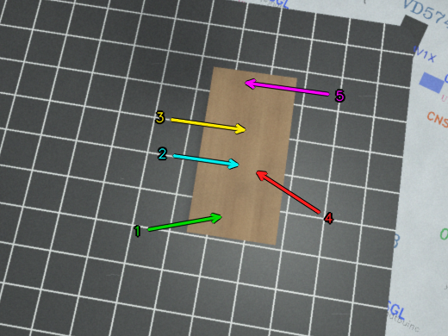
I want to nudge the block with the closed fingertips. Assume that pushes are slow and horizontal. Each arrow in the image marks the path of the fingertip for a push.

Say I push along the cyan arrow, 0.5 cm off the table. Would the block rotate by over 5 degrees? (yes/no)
no

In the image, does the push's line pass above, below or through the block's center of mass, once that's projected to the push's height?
Through it

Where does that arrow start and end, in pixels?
From [174, 155] to [236, 164]
